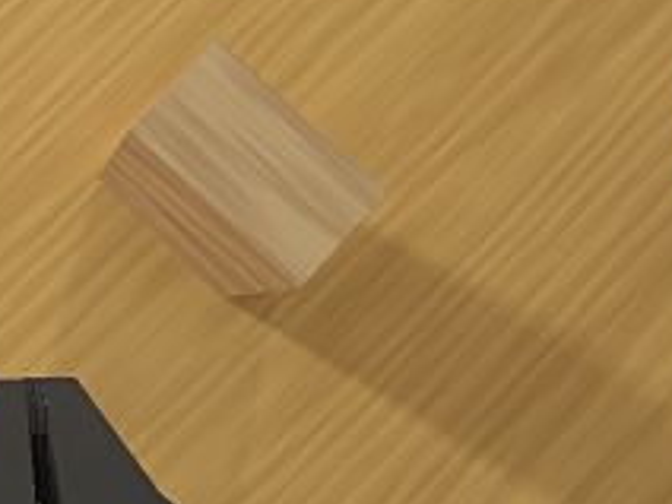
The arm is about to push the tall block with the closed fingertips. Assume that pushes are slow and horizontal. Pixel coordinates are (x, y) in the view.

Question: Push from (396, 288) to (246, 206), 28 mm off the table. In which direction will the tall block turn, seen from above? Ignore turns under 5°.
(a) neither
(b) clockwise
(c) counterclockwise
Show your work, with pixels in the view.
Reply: In the view, it goes mostly left.
The center of mass is at (220, 184). Projected to the push's height, it's at (212, 188).
The push's line passes through the center of mass.
Pushing left, through the center of mass, slides it with almost no turn.
Answer: a
